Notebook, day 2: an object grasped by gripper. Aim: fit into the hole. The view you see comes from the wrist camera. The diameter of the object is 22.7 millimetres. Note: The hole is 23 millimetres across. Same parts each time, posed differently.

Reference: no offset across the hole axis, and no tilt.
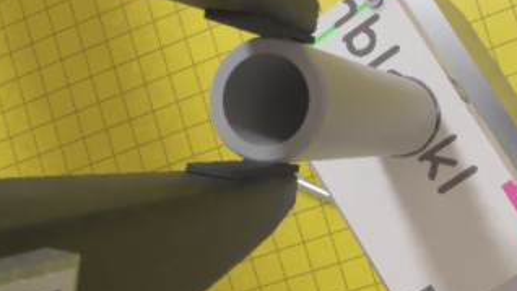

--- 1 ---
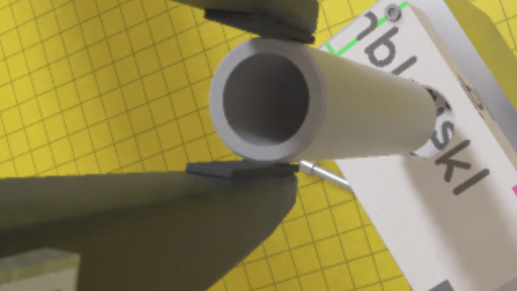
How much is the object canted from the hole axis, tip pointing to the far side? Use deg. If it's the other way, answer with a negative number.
4
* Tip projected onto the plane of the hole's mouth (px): (417, 117)

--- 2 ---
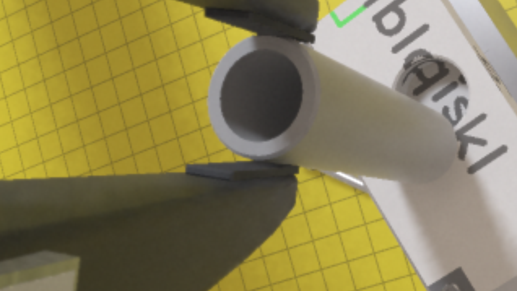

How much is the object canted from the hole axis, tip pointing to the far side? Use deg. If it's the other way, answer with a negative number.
-2
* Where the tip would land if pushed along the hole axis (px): (421, 145)

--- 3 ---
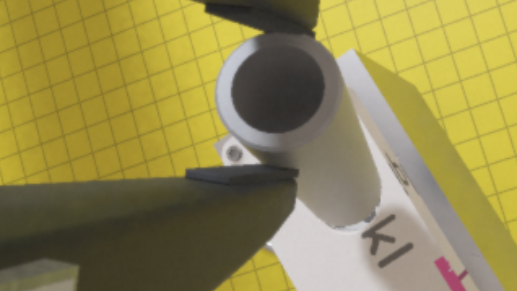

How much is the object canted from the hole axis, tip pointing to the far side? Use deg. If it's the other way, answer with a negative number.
11
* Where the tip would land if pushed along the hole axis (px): (368, 187)

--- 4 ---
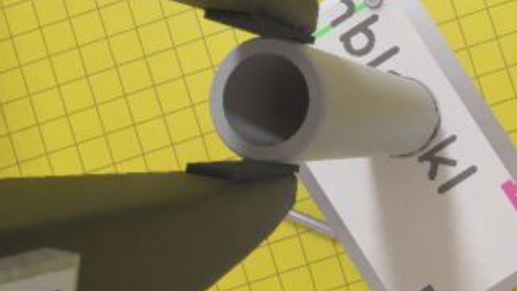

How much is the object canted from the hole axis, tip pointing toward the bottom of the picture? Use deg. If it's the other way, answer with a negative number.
-1
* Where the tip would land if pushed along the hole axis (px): (399, 117)

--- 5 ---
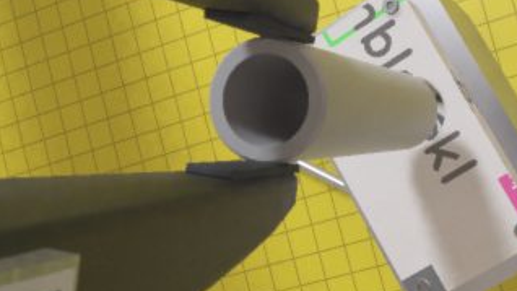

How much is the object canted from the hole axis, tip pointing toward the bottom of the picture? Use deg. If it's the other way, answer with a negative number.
-1
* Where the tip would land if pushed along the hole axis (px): (420, 114)

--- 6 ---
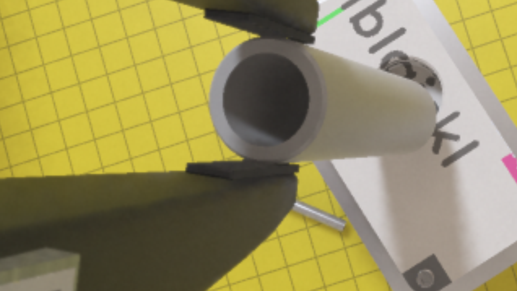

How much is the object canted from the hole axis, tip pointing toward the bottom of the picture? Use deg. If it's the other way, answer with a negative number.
-4
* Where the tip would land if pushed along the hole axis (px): (402, 121)

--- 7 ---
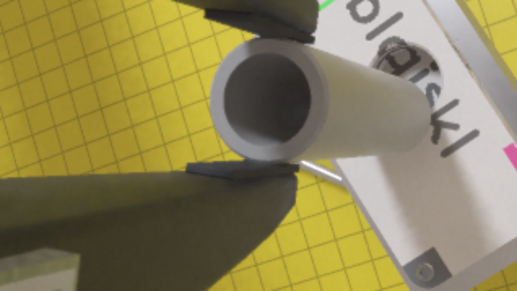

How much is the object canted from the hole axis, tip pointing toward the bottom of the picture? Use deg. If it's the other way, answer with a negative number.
0
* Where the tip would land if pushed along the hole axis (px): (398, 116)
